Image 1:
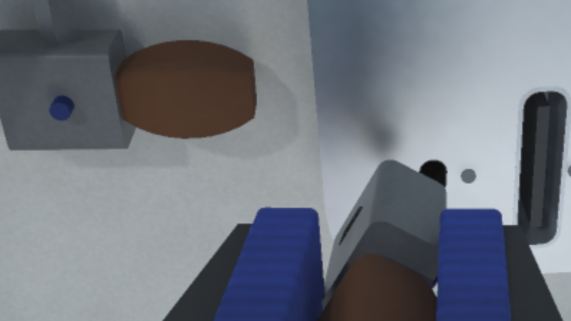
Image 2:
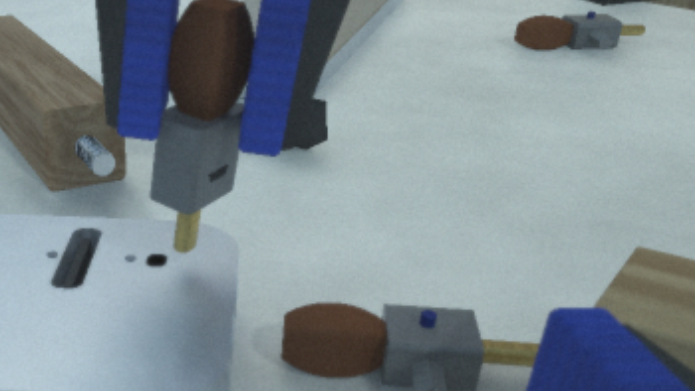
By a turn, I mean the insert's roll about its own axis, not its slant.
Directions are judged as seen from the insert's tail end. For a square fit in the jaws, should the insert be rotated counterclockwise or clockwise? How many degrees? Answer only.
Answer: 30° counterclockwise
